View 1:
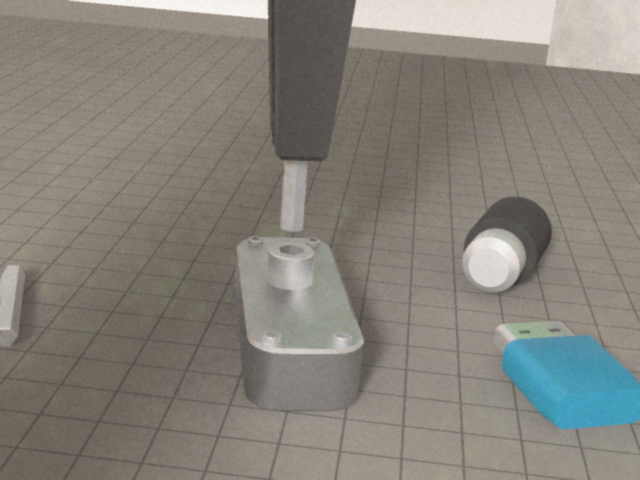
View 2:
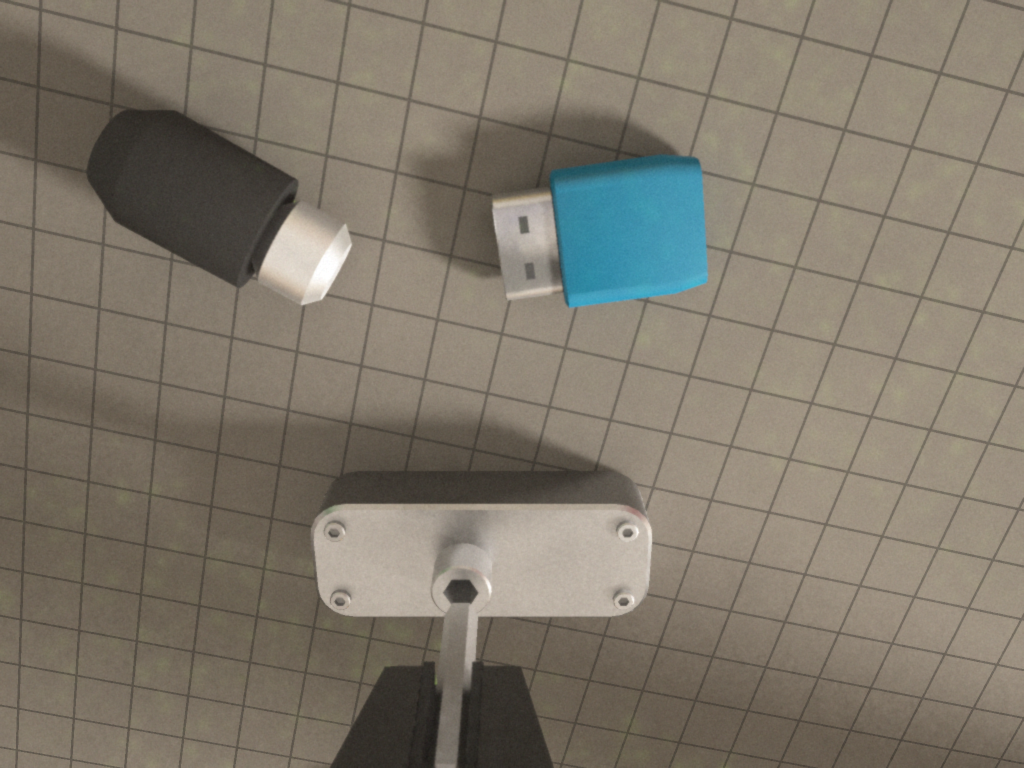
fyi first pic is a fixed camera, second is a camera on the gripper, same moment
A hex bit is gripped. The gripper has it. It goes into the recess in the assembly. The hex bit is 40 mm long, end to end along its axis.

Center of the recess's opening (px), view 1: [291, 249]
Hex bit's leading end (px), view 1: [291, 228]
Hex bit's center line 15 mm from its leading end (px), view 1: [295, 173]
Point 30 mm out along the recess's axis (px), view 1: [299, 139]
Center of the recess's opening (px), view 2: [460, 592]
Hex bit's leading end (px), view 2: [461, 613]
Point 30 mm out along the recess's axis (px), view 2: [450, 698]
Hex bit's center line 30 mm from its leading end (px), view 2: [450, 728]
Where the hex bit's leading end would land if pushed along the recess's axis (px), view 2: [463, 594]
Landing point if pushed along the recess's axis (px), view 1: [289, 250]

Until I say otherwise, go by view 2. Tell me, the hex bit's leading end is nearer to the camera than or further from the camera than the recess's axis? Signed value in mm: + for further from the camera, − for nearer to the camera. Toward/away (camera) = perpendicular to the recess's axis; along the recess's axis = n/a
0.4

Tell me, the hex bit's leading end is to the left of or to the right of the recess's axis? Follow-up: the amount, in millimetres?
Right, 0.5 mm

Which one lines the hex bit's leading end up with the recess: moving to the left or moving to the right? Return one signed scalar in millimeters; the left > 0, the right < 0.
0.5

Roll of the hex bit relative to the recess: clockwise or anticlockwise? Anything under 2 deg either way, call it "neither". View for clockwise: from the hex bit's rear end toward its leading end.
neither

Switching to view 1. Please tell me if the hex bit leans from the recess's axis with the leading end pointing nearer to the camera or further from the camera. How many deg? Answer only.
0 deg
